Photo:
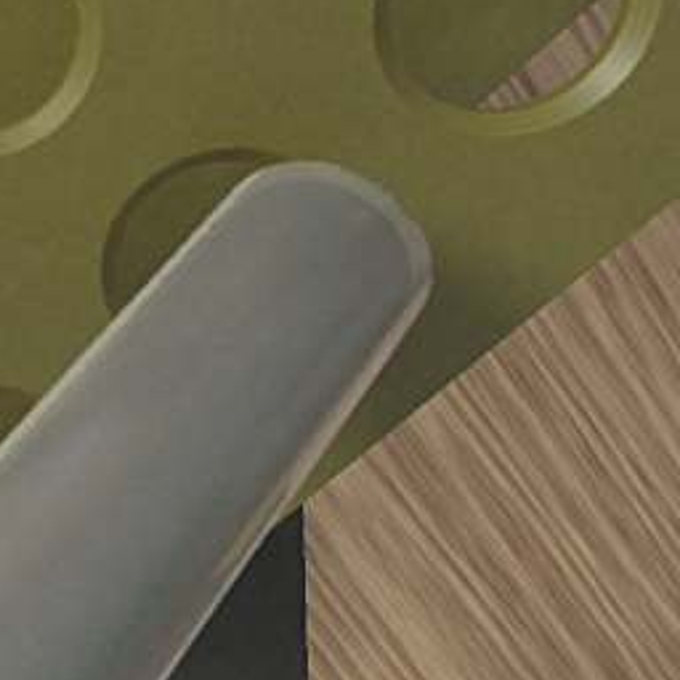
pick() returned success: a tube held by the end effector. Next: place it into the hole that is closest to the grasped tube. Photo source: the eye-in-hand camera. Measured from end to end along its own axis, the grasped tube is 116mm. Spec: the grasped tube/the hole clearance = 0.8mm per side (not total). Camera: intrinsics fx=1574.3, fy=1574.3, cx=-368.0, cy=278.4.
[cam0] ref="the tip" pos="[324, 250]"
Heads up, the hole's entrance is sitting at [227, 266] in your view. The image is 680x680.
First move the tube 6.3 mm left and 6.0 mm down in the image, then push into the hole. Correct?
No. Tilt the tube's rear end 31 degrees right and 15 degrees up in the image, pivoting on its tip. Then make that move, and slide it straight in.
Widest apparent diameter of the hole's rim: 220 px
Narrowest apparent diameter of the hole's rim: 193 px
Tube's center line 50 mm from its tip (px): [83, 551]
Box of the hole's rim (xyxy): [120, 166, 337, 362]
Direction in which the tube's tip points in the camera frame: [0.64, -0.49, 0.59]
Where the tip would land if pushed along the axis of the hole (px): [297, 216]
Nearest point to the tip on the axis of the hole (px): [249, 304]
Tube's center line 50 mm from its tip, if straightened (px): [500, 477]
